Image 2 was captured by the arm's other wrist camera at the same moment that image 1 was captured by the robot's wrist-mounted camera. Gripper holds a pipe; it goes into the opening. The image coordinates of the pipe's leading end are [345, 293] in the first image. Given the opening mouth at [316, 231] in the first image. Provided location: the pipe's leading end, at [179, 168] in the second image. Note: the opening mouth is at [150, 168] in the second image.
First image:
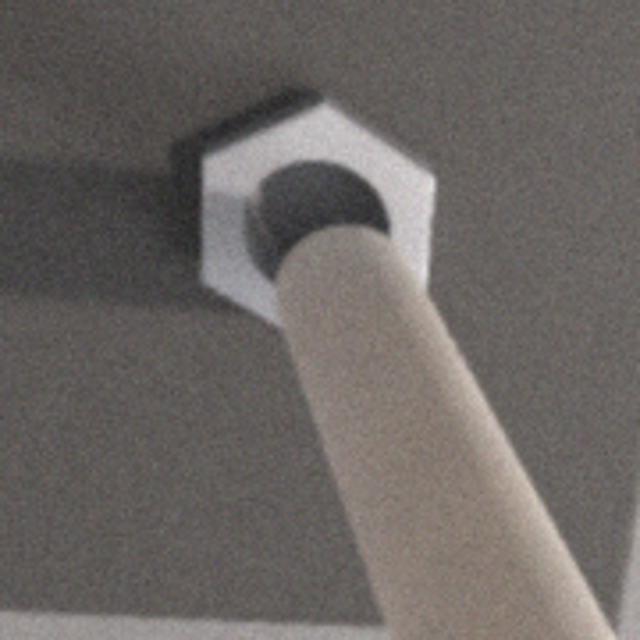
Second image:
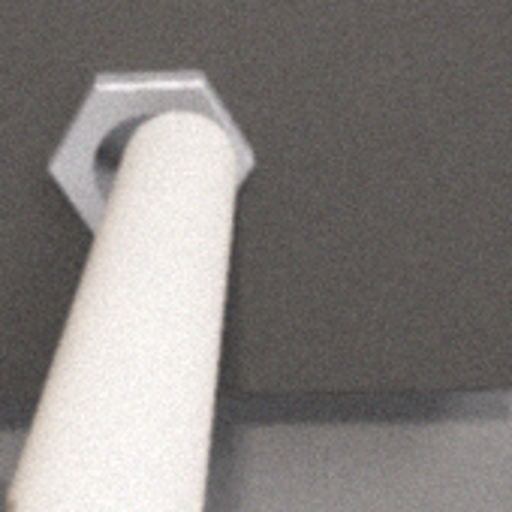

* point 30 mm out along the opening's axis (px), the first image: [315, 354]
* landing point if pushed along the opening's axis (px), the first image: [345, 266]

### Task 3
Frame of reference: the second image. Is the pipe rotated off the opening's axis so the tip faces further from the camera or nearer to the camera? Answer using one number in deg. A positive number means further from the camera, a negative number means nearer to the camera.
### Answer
+8
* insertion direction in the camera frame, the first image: [-0.12, -0.56, 0.82]
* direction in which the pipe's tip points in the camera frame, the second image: [0.13, -0.39, 0.91]
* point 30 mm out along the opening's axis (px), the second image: [151, 274]
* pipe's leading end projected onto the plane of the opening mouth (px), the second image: [178, 145]

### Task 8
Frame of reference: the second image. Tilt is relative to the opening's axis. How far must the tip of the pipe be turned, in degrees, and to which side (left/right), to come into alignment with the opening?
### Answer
4 degrees, left

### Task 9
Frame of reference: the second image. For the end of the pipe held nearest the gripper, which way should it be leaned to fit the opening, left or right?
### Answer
right
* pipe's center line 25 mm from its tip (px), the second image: [166, 229]
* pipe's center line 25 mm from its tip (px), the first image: [386, 385]
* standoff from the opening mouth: 7.2 mm

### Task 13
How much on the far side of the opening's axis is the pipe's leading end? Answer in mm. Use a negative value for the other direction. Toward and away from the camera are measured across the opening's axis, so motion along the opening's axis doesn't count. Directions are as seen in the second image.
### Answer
-3.2

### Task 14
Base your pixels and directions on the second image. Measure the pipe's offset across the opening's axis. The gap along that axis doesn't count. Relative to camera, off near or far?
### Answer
Near
